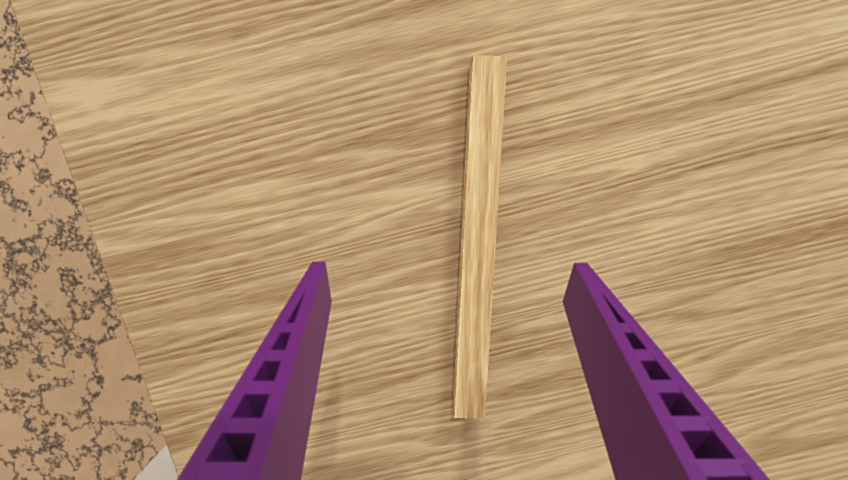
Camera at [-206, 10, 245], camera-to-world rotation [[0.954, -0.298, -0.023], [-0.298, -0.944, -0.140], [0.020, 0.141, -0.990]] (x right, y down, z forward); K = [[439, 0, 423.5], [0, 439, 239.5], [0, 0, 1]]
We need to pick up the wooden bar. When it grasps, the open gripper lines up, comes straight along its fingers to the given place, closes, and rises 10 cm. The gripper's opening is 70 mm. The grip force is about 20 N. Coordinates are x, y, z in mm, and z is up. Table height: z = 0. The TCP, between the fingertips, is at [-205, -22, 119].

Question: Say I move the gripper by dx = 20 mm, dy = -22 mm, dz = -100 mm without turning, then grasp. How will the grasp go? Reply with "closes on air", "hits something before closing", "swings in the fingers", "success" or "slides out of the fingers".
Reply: closes on air
